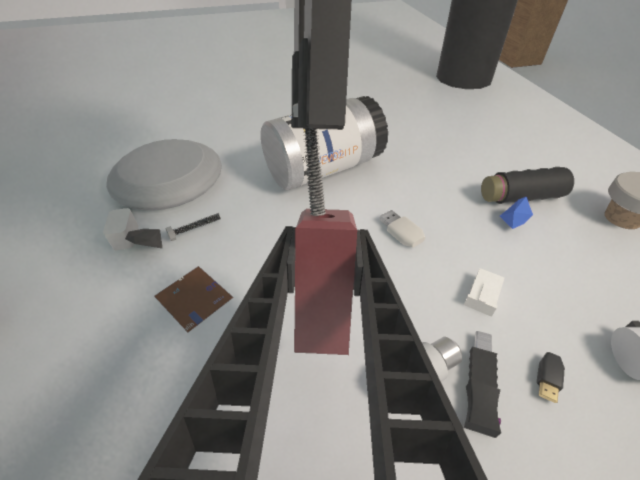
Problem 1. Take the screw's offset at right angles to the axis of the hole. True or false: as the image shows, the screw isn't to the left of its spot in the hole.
False
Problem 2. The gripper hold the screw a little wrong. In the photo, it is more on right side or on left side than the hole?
Left side
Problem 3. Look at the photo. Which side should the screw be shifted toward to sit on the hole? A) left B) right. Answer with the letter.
B
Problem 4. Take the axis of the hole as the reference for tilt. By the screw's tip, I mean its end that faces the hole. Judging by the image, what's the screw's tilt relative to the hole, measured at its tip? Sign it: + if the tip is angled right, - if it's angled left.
7.0°
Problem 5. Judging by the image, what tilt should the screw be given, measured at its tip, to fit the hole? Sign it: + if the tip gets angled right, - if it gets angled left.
-7.0°
